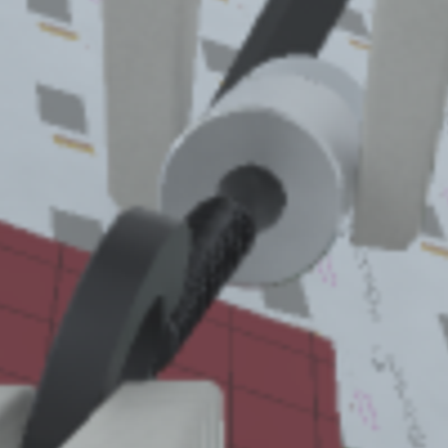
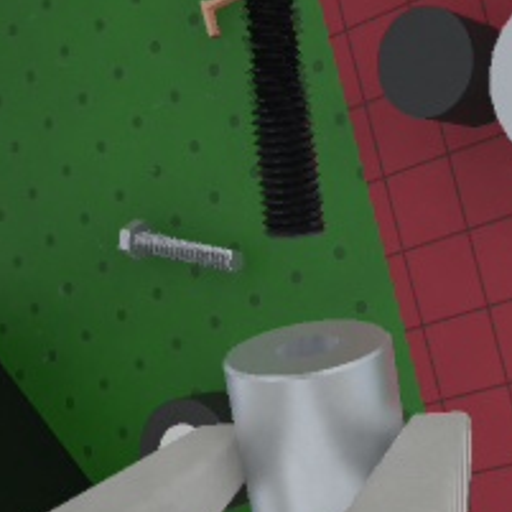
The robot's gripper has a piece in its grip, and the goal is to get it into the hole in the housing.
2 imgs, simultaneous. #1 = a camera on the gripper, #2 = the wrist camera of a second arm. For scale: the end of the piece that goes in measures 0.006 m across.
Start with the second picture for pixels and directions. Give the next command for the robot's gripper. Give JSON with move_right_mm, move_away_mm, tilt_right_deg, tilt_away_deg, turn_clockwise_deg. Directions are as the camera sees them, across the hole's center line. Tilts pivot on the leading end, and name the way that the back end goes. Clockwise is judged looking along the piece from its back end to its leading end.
{"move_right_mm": -0.6, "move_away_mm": -0.1, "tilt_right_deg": -3, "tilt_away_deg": -2, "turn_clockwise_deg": 0}
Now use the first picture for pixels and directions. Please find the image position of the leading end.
[221, 230]
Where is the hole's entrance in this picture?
[250, 199]
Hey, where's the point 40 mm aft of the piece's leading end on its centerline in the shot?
[83, 402]
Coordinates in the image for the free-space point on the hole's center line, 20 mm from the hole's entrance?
[211, 251]
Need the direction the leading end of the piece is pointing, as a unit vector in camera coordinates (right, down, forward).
[0.04, -0.24, 0.97]
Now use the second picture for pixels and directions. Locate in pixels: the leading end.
[295, 232]
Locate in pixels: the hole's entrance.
[307, 345]
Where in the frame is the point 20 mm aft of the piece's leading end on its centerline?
[271, 22]
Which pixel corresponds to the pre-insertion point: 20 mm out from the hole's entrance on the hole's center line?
[274, 150]
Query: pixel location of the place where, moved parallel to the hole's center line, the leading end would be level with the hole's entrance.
[314, 344]
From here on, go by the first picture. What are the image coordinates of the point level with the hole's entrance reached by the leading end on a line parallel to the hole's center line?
[244, 200]
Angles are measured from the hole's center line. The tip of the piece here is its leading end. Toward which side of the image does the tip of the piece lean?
Right
